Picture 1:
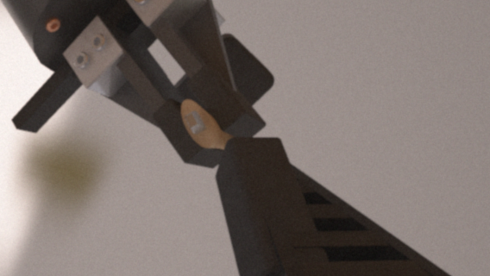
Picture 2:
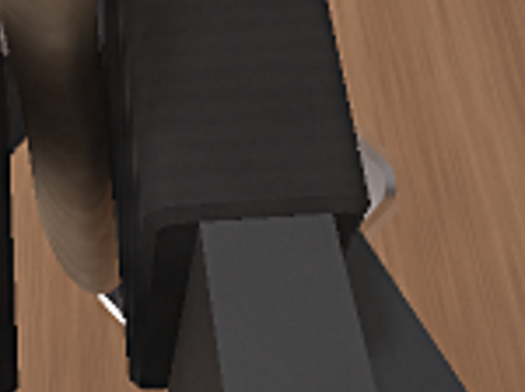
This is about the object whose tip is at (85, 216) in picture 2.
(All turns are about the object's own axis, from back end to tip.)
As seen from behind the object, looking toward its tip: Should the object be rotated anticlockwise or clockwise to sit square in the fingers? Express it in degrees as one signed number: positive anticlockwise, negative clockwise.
-9
